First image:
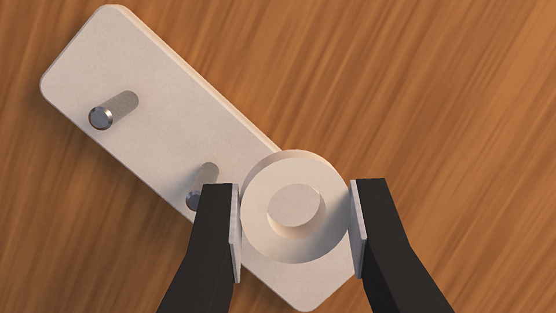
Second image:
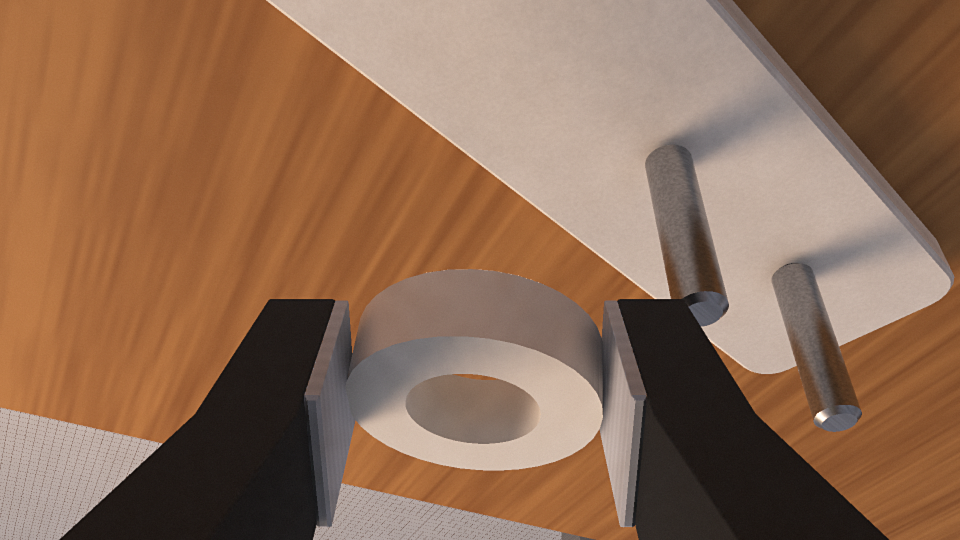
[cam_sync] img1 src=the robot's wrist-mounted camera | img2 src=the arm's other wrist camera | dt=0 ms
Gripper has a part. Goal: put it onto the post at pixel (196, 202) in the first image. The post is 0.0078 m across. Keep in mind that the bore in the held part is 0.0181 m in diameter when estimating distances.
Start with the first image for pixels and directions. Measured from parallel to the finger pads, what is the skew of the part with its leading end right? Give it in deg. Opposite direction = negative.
-5

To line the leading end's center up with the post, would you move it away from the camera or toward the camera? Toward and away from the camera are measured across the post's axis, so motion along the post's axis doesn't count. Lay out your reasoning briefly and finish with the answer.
The first image: leading end at (292, 200), post at (196, 202)
The second image: leading end at (479, 345), post at (702, 314)
Let g be the gap along the axis, d the offset away from the first image's camera, and s the offset to the right in the first image
s ≈ 30.9 mm
In the first image it looks -11.6 mm out along the axis: 0.4 g + 0.89 d - 0.21 s = -11.6
In the second image it looks -1.8 mm out along the axis: 0.8 g - 0.52 d - 0.3 s = -1.8
Solving: g = 4.3 mm, d = -7.7 mm
Answer: Away

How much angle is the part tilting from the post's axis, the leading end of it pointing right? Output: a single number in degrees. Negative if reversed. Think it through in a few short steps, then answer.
Leading end at (292, 200)
10 mm back along its center line: (296, 211)
If it were straight, that would be at (293, 212)
The difference has a component of 2.8 px right
At about 3.26 px/mm, that's 2.8 / 3.26 = 0.9 mm
Its rear end leans asin(0.9 / 10) = 5° that way, so its leading end points left
Answer: -5

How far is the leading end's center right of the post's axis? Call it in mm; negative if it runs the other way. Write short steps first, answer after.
Leading end at (292, 200), post at (196, 202)
Gap along the axis ≈ 4.4 mm
Pushed straight on, it lands at (292, 195)
Its miss has a component of 92.8 px right
Scale that way ≈ 3.01 px/mm
Offset = 92.8 / 3.01 = 30.8 mm
Answer: 30.8

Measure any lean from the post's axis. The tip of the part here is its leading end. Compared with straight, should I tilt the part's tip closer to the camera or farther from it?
Closer to the camera.

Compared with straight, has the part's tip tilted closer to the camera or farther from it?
Farther from the camera.
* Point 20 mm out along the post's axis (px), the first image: (186, 227)
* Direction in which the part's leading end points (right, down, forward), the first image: [-0.10, -0.24, 0.97]
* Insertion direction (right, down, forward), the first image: [0.00, -0.29, 0.96]
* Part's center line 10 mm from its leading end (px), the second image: (473, 407)
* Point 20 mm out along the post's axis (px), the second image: (729, 436)
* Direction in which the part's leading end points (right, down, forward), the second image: [0.09, -0.77, 0.63]
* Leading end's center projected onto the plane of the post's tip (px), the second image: (479, 320)

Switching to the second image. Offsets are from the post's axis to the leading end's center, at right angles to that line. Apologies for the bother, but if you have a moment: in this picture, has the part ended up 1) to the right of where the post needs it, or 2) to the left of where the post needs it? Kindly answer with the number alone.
2
